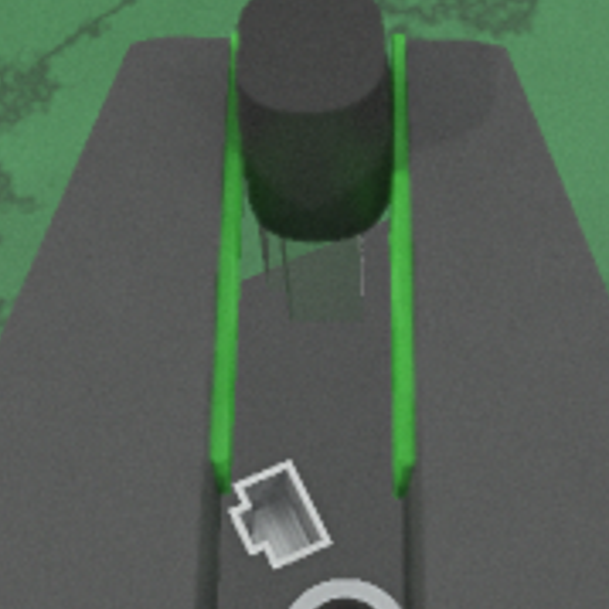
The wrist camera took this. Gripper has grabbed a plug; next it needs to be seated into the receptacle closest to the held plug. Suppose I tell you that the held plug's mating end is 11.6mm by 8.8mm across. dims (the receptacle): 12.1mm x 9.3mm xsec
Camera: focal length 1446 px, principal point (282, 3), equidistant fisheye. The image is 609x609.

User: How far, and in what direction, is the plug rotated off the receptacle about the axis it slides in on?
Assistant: 26.3 degrees clockwise
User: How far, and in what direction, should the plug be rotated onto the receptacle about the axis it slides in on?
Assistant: 26.3 degrees counterclockwise
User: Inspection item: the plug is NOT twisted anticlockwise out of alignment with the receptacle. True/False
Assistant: True
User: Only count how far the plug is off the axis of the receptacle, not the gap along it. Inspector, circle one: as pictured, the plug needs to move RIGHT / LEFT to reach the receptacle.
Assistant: Left
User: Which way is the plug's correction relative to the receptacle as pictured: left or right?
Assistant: Left
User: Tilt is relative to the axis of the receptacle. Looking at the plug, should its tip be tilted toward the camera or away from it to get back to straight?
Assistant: away
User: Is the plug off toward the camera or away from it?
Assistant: away
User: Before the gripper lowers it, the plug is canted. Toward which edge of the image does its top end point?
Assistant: Left
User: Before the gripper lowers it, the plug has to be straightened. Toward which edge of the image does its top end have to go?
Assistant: Right
